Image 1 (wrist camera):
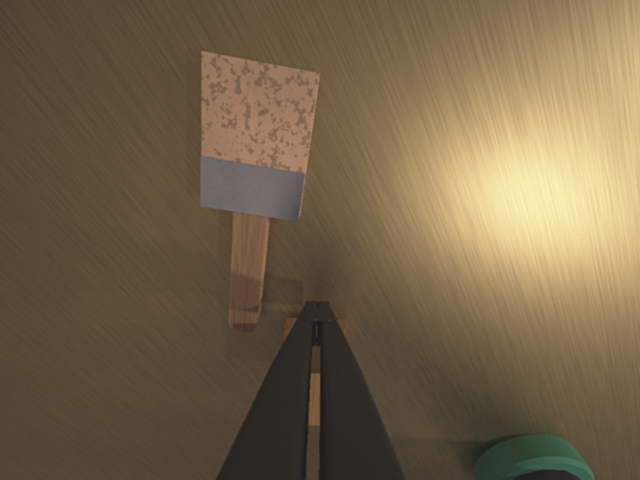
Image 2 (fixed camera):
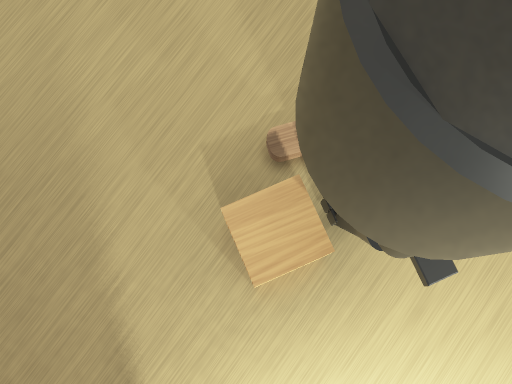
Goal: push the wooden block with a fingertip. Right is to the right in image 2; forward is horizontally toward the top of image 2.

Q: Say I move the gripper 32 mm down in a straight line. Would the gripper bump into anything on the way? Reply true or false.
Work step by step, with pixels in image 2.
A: Path of the gripper's tip: [341, 207] to [332, 215]
Height above the table: 18 mm to -13 mm
After 19 mm, a finger hits the table at [344, 195].
Answer: true
